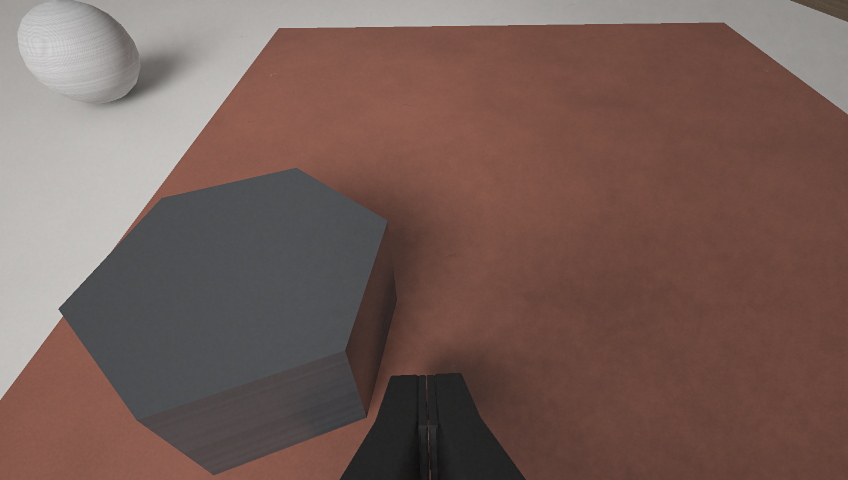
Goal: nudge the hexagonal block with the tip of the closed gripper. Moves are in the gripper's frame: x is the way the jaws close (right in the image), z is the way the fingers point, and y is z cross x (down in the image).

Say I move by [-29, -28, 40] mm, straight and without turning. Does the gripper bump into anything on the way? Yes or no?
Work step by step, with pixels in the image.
Path of the gripper's tip: [427, 409] to [336, 269]
Height above the table: 12 mm to 11 mm
After 12 mm, a finger hits the hexagonal block at [369, 343].
Answer: Yes
